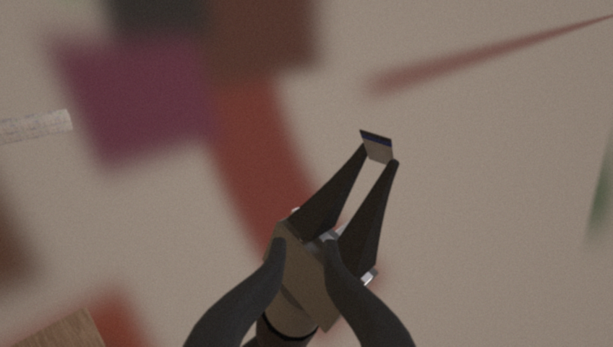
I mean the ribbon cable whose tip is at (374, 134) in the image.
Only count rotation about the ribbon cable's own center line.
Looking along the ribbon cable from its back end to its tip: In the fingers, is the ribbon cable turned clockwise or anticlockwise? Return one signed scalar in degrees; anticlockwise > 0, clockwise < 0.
-16

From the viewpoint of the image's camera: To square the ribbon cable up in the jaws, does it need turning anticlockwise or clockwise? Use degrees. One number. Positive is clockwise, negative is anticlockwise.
16

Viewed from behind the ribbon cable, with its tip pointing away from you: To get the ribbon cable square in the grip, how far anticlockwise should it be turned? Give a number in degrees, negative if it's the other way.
16

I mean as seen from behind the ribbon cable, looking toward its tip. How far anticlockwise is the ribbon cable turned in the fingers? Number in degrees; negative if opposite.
-16
